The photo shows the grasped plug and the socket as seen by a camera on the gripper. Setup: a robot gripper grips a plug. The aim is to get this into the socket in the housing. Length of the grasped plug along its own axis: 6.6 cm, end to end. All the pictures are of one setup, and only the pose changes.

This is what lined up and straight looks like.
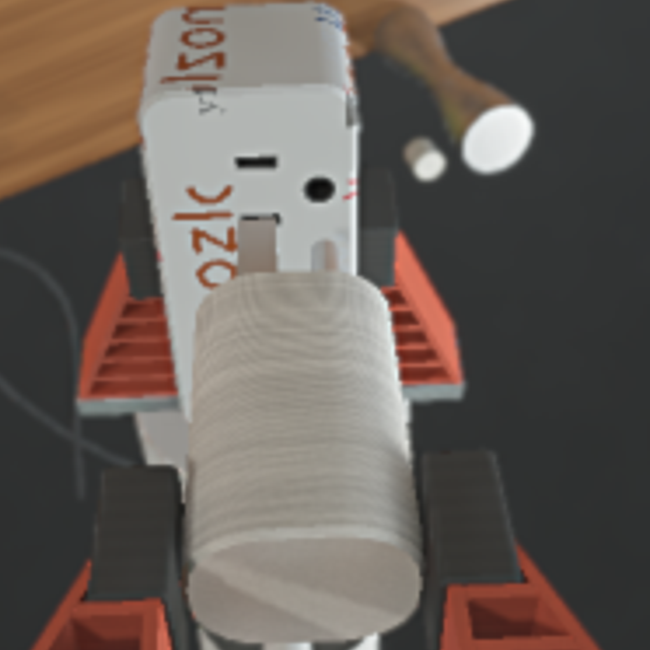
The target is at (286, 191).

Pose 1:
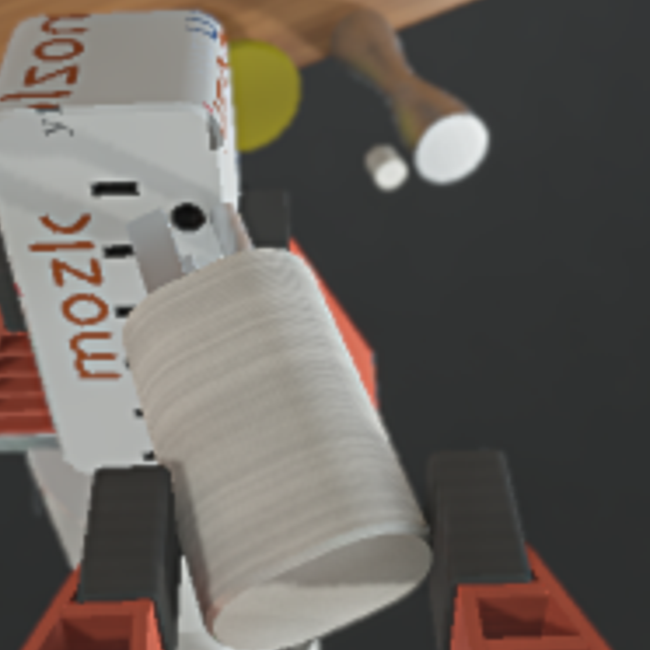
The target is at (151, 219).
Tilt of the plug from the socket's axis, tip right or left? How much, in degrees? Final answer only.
Left, 18°

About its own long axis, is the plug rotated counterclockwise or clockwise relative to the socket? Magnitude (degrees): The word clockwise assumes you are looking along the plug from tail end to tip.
Counterclockwise, 18°

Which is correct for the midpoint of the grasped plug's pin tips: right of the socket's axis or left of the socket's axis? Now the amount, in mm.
Right, 6 mm

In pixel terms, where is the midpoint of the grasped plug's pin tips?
(188, 226)

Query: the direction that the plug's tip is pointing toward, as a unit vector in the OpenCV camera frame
[-0.32, -0.73, 0.61]

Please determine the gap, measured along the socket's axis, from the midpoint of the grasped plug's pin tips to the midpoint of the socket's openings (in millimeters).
2 mm

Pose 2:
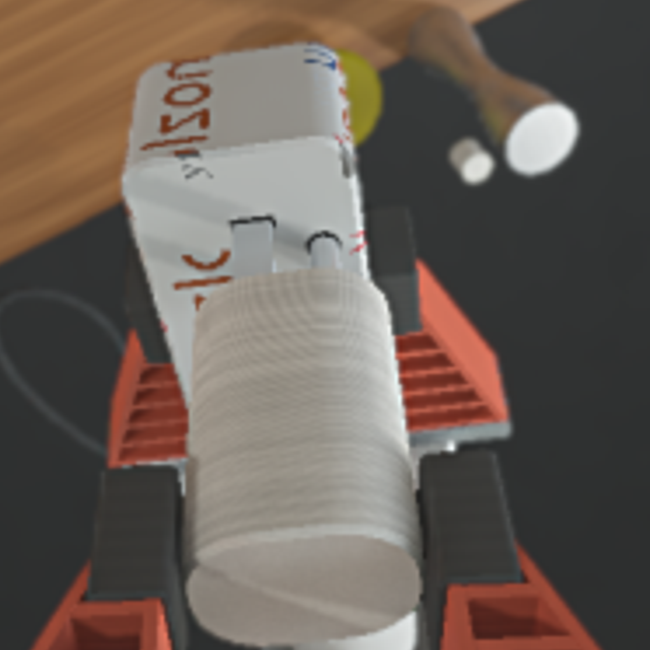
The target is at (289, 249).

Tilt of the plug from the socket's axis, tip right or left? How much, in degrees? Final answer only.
0°

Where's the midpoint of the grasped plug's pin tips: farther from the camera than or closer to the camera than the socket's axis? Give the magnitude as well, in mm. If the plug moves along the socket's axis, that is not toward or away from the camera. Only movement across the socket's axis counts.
0 mm

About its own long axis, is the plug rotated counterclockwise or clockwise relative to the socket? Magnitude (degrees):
0°

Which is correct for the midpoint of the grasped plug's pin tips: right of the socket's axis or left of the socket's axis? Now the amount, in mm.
0 mm

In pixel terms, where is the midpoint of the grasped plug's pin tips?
(289, 250)

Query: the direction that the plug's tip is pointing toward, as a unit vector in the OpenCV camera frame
[-0.03, -0.66, 0.75]

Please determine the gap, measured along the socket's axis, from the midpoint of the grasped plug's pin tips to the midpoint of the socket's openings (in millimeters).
0 mm

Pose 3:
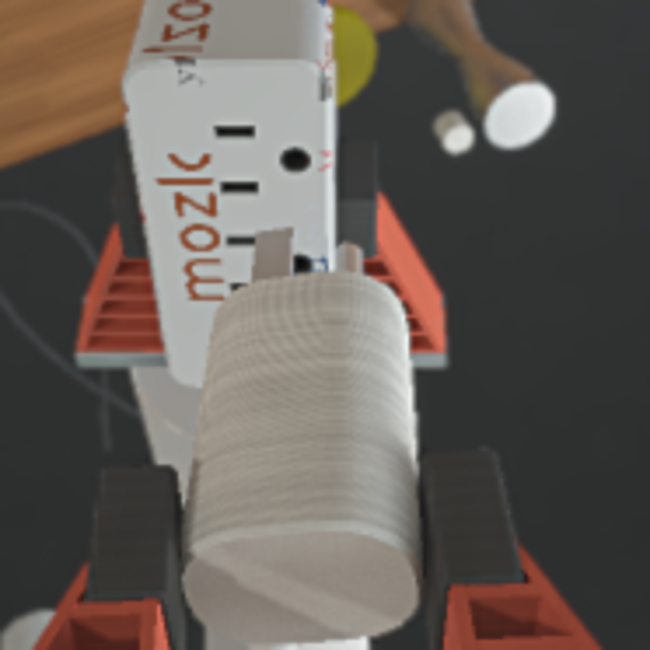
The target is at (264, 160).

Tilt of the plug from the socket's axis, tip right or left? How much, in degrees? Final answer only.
0°

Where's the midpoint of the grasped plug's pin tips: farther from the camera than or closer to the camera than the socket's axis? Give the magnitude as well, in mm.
Closer, 1 mm

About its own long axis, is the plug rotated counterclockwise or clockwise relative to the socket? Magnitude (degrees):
Counterclockwise, 10°

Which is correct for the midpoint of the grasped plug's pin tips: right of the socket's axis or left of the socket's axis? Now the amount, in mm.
Right, 10 mm

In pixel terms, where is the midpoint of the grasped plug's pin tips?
(313, 257)

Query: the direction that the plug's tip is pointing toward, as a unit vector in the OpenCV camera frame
[0.04, -0.64, 0.77]

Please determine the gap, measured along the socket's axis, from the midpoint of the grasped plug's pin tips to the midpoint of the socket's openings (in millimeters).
28 mm

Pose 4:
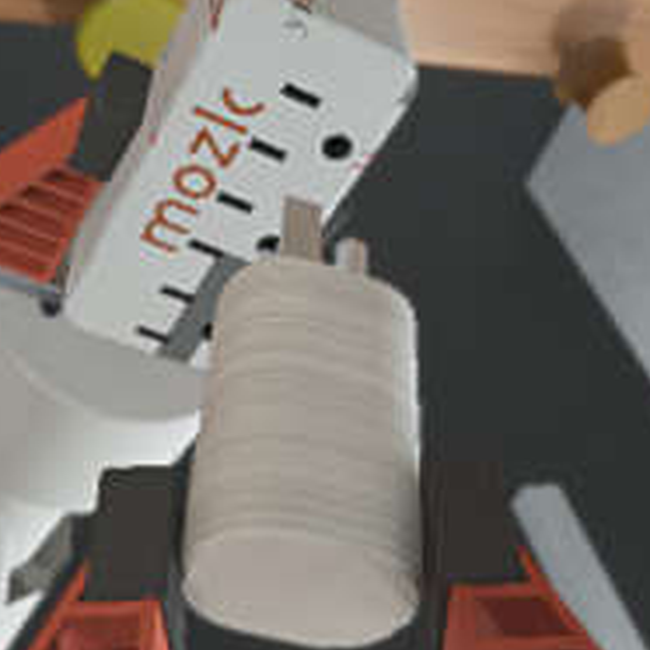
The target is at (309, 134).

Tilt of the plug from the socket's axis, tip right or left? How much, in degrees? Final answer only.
Right, 5°

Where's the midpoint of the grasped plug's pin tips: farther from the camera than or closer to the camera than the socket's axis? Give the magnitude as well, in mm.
Farther, 4 mm

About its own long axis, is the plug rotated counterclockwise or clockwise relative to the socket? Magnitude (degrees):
Counterclockwise, 9°

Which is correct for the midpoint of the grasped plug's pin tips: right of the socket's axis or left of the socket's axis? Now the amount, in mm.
0 mm

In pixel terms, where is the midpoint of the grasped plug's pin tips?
(318, 238)

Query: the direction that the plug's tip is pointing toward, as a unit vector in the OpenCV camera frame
[0.05, -0.70, 0.71]

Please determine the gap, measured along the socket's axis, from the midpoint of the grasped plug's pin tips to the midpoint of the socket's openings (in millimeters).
25 mm
